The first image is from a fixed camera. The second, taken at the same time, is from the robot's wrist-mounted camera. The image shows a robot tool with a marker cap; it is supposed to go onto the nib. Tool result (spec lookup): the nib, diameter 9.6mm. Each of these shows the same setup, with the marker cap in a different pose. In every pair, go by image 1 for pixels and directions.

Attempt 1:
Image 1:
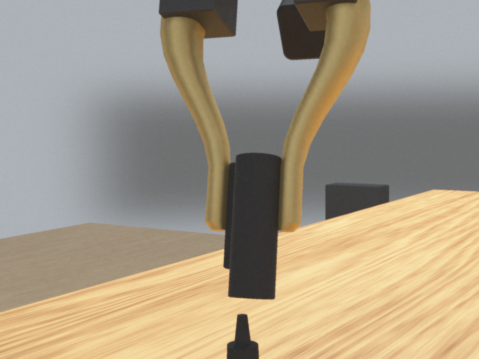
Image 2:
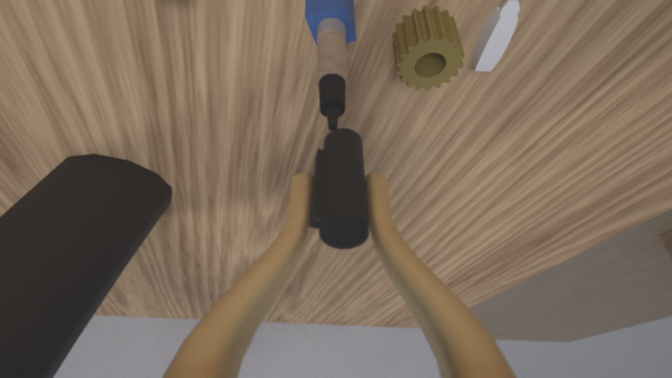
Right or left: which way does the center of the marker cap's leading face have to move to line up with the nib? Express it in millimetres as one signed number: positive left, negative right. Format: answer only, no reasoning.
+3

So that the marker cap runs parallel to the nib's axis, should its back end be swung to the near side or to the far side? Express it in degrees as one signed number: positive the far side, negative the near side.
-16
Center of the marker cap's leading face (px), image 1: (251, 298)
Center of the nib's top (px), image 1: (242, 315)
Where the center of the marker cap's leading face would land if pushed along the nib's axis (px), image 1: (251, 317)
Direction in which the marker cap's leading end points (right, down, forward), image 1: [-0.05, 0.98, -0.19]
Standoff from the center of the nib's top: 5 mm

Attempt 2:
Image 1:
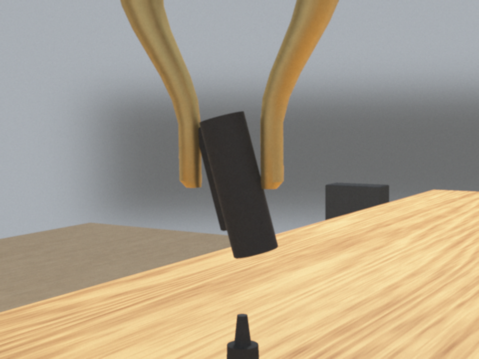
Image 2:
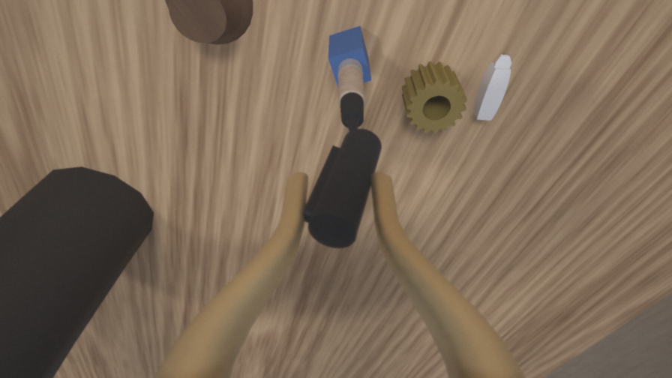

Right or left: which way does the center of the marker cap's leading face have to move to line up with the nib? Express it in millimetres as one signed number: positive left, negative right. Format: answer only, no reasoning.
+4

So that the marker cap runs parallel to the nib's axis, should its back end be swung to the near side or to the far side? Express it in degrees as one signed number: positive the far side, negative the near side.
-4
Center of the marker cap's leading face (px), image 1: (256, 252)
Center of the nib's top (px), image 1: (242, 315)
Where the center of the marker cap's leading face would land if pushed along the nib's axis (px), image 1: (256, 310)
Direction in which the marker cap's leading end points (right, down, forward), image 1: [0.25, 0.97, 0.01]
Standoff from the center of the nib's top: 16 mm
